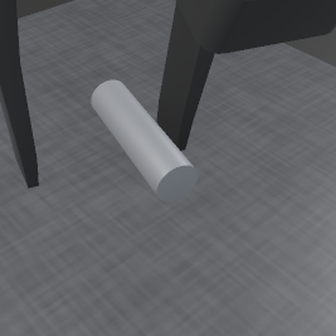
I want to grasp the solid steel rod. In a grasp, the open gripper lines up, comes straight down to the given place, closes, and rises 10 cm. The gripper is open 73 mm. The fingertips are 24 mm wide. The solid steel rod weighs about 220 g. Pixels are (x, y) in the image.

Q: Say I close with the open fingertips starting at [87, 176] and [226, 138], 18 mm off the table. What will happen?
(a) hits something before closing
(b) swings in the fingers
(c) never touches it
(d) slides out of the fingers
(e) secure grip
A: d
